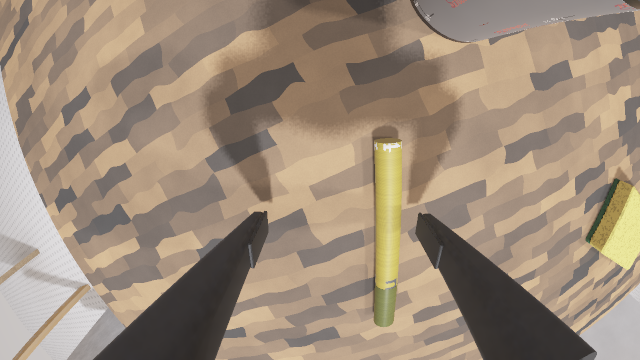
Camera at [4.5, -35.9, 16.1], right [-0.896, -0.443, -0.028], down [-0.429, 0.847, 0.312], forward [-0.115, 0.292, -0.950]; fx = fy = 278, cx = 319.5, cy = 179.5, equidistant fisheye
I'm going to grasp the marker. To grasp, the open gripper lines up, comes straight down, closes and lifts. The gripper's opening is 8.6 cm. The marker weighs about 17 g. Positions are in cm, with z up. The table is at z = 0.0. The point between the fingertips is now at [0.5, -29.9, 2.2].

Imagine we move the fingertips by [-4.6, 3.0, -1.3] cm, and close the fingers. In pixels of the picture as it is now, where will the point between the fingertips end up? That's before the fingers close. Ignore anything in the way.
[379, 274]

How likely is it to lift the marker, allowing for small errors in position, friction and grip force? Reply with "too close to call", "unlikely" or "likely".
likely
